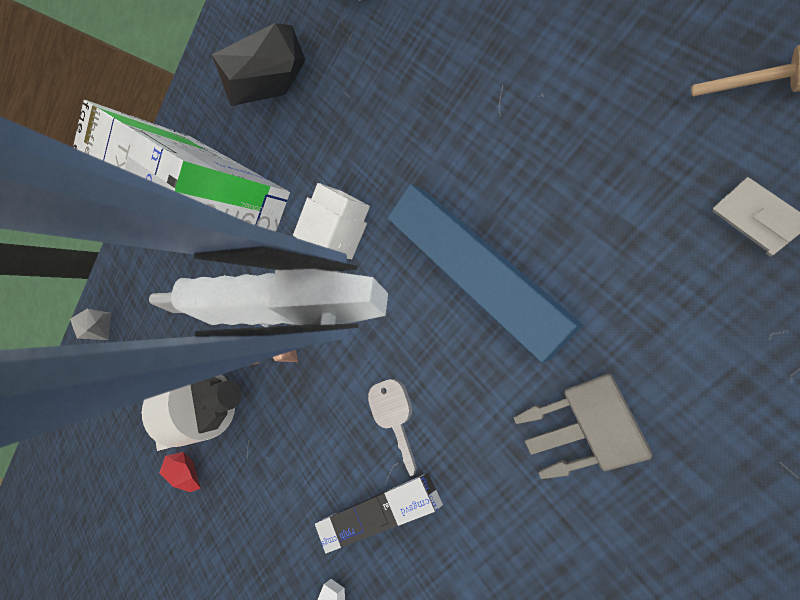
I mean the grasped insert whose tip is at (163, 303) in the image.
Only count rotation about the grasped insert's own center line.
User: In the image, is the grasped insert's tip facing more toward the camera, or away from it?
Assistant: away
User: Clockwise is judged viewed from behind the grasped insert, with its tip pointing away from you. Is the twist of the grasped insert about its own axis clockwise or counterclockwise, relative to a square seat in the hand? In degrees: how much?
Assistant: clockwise, 20°
